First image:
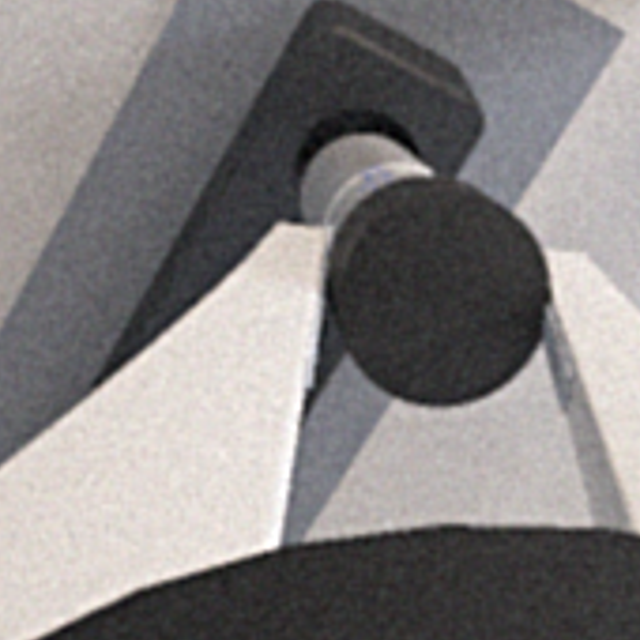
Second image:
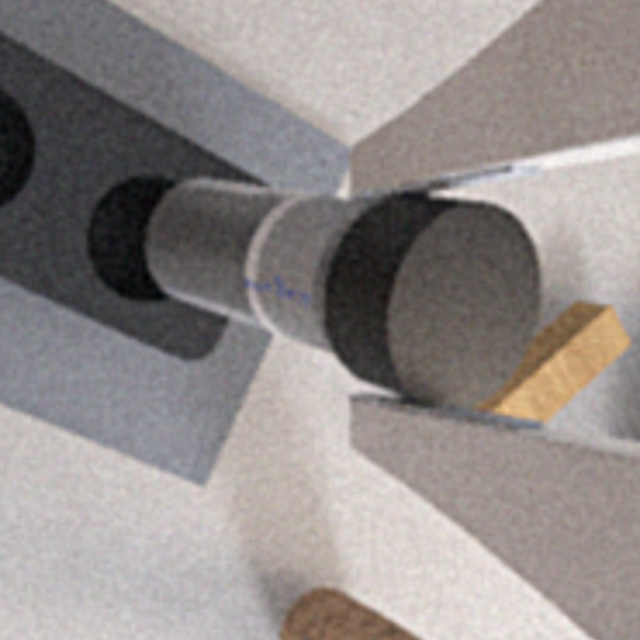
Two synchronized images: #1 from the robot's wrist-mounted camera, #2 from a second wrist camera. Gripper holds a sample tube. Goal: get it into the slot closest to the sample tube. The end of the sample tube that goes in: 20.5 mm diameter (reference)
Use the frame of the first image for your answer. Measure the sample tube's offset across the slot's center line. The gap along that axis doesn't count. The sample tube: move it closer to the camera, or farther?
Farther
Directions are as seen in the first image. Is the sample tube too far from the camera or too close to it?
Too close to the camera, by 2.3 mm.
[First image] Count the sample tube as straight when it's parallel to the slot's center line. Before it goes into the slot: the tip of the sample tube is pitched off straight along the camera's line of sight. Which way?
Away from the lens
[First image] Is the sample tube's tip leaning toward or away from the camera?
It's leaning away from the camera.
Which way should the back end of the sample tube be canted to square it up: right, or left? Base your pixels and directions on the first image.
It should be canted left.
